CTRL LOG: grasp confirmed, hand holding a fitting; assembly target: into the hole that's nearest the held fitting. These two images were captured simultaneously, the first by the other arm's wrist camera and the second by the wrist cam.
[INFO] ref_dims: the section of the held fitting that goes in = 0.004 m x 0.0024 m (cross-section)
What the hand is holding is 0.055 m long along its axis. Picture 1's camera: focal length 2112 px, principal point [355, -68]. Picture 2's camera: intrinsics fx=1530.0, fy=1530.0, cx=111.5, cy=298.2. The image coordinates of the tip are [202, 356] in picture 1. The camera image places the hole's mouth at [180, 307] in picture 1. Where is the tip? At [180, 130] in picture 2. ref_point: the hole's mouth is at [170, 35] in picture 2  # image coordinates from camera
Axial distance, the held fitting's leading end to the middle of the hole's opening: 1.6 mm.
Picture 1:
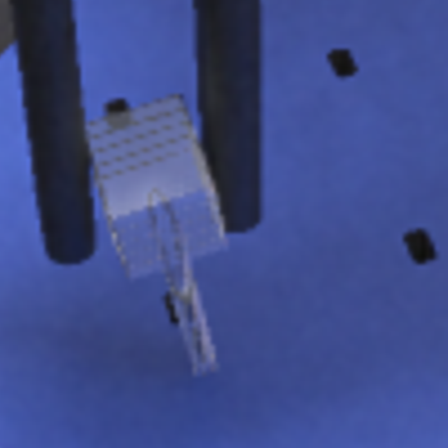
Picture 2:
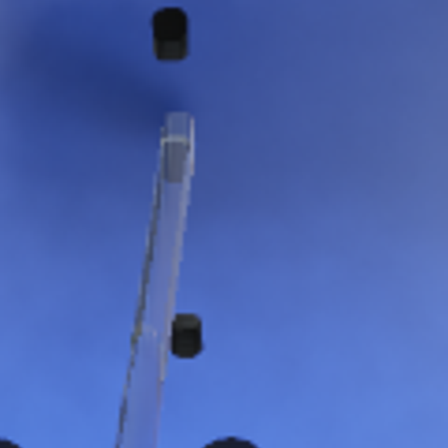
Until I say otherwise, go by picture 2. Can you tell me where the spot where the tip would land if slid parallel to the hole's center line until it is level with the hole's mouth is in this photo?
[179, 124]
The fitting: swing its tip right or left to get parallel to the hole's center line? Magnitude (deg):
8.5° left
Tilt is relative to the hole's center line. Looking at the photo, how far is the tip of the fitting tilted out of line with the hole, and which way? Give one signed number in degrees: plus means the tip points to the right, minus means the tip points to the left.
8.5°
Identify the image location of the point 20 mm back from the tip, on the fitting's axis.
[157, 291]
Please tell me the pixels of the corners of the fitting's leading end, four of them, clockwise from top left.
[164, 111], [192, 110], [195, 150], [167, 150]
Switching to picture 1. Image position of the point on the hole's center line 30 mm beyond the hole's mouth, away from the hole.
[171, 128]
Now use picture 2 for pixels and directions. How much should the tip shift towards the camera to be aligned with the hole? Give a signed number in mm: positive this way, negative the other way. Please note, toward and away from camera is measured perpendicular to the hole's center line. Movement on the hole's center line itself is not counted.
7.7
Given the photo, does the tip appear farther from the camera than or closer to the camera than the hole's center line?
farther
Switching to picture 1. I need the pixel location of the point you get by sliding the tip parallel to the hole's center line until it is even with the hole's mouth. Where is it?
[202, 365]
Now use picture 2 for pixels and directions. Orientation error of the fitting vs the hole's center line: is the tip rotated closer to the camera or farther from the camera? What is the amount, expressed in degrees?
14.1° closer
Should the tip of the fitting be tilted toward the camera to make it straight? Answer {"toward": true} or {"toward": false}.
{"toward": false}
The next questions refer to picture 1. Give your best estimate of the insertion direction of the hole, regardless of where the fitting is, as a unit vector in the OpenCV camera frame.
[-0.03, 0.70, 0.71]
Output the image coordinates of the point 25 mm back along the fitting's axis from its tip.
[179, 276]
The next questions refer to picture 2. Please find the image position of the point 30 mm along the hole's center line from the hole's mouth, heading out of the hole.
[187, 176]
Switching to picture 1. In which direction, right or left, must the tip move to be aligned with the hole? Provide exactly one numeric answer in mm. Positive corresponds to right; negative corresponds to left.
-2.0
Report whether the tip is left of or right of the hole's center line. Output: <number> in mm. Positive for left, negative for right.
-2.0
